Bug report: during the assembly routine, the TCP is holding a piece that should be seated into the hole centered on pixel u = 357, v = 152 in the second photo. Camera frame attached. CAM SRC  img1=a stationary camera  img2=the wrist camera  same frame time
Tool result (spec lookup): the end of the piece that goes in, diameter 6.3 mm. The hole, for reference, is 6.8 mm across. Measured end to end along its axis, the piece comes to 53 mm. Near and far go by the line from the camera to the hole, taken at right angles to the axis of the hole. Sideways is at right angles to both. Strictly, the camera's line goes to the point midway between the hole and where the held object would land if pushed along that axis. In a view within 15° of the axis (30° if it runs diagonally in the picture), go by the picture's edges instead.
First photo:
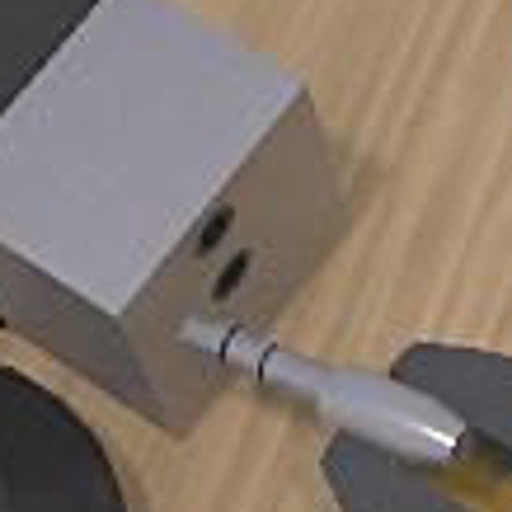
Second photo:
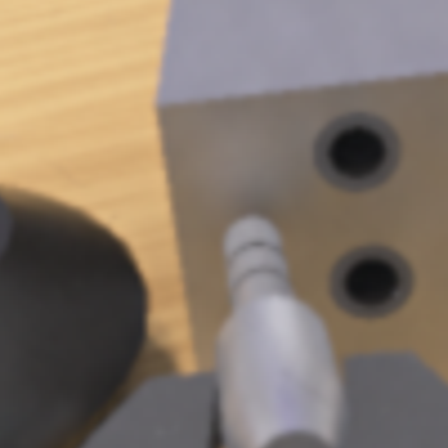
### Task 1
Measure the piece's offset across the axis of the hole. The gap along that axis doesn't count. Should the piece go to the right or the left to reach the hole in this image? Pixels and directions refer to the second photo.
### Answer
The right
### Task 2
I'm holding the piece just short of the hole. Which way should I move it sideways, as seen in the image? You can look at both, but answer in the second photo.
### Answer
Right.
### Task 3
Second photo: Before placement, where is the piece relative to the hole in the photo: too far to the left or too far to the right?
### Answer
It's too far to the left.
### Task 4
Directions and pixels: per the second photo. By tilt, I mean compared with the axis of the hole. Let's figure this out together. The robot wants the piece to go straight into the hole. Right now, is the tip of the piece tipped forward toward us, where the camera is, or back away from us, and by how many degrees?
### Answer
Back away from us, 10 degrees.
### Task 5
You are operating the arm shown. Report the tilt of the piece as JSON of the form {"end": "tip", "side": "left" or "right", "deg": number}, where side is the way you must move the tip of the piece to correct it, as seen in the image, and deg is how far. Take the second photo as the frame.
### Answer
{"end": "tip", "side": "right", "deg": 5}
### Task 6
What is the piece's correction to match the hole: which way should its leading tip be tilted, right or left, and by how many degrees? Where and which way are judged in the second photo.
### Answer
Right, 5 degrees
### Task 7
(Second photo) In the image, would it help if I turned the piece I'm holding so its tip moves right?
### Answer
Yes
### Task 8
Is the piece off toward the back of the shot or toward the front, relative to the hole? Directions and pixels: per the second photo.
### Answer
Toward the back
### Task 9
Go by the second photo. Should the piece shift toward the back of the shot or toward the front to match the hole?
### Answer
Toward the front
